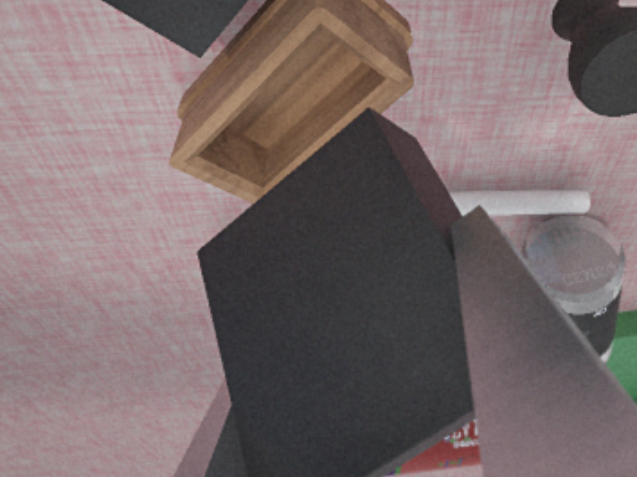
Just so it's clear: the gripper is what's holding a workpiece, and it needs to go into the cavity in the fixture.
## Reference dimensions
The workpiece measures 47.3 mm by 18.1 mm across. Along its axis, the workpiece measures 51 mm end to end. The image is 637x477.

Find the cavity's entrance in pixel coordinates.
(288, 124)
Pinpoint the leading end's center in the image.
(308, 192)
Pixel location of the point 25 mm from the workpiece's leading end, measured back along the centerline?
(352, 299)
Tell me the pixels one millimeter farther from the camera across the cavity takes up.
3.2
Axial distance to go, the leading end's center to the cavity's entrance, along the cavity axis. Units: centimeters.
2.14 cm
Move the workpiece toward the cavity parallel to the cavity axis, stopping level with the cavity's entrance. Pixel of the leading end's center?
(311, 125)
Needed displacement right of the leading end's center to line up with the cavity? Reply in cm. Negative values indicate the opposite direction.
-0.54
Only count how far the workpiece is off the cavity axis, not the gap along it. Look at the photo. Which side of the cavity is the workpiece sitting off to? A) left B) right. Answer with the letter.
B
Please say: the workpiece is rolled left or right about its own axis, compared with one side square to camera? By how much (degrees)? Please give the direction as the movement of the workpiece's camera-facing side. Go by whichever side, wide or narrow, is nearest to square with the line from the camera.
31° left
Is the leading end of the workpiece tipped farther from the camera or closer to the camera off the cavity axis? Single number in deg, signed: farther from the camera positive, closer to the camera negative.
-6
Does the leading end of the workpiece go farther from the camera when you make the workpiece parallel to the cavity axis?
Yes
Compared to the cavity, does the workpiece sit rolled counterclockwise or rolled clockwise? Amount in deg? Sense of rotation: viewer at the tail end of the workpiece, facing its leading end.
8° clockwise
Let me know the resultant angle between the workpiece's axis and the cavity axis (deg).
21
